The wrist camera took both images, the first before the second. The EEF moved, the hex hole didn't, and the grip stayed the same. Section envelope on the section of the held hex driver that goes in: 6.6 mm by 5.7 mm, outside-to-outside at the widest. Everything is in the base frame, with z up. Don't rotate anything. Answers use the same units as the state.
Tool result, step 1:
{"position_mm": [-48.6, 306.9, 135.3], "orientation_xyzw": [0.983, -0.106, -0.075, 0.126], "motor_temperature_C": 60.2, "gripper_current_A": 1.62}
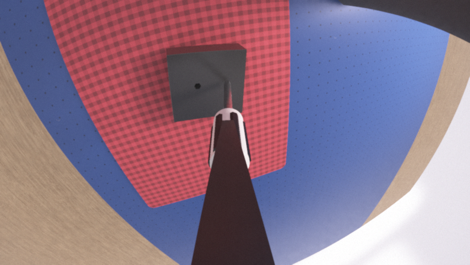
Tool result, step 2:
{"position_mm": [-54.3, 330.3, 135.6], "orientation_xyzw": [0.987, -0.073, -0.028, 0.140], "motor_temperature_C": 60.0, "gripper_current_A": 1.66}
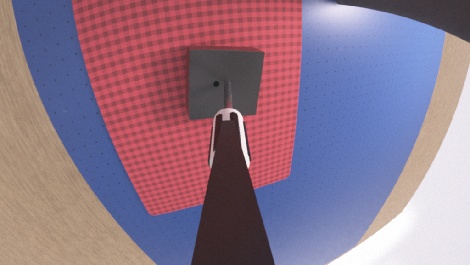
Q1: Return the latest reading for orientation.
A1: [0.987, -0.073, -0.028, 0.140]

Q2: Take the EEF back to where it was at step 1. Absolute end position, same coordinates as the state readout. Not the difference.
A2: [-48.6, 306.9, 135.3]
